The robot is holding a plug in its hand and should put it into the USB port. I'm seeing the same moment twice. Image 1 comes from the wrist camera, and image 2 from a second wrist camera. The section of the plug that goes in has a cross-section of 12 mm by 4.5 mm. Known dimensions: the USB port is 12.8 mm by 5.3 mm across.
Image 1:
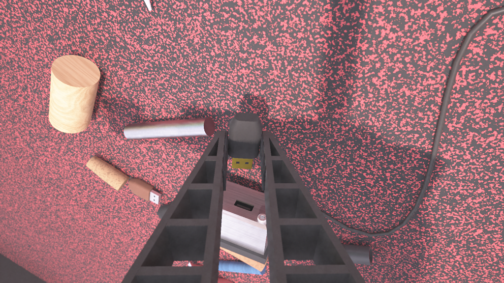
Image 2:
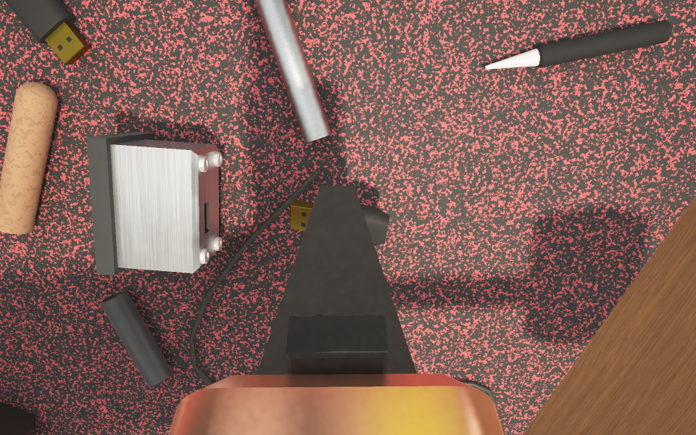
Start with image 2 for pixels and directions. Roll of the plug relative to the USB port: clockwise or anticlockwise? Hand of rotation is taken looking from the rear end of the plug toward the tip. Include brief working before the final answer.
Across its tip, its midline runs from [291, 225] to [291, 202]
Matched to the USB port, that would run from [289, 228] to [292, 199]
So it's rolled about 23° anticlockwise
Final answer: anticlockwise

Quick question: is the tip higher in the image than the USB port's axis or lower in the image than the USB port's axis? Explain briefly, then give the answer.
Tip at [291, 214], USB port at [206, 217]
Gap along the axis ≈ 34.1 mm
Pushed straight in, it lands at [208, 207]
Its miss has a component of 9.5 px toward the top of the picture
Scale that way ≈ 2.45 px/mm
Offset = 9.5 / 2.45 = 3.9 mm
Final answer: higher

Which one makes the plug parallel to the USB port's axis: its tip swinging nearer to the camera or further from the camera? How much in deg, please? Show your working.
If it were straight, the plug would be seen about 82° from end-on
It's seen about 79° from end-on
Its rear end leans 82 - 79 = 3° nearer to the camera, so its tip points further from the camera
Final answer: nearer, 3°

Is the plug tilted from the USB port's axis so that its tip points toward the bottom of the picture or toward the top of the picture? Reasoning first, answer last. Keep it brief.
Tip at [291, 214]
30 mm back along its center line: [363, 225]
If it were straight, that would be at [364, 219]
The difference has a component of 6.1 px toward the bottom of the picture
At about 2.47 px/mm, that's 6.1 / 2.47 = 2.5 mm
Its rear end leans asin(2.5 / 30) = 5° that way, so its tip points toward the top of the picture
Final answer: up
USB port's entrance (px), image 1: [244, 205]
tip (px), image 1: [241, 166]
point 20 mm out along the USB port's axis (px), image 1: [245, 185]
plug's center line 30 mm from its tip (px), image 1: [245, 130]
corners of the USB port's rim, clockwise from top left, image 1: [236, 199], [254, 205], [251, 211], [233, 205]
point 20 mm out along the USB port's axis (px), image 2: [255, 221]
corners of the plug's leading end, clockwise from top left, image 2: [292, 199], [292, 222], [289, 229], [290, 205]
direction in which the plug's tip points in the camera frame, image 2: [-0.99, -0.16, 0.06]
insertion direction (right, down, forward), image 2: [-1.00, -0.08, 0.02]
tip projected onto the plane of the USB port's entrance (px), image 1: [240, 201]
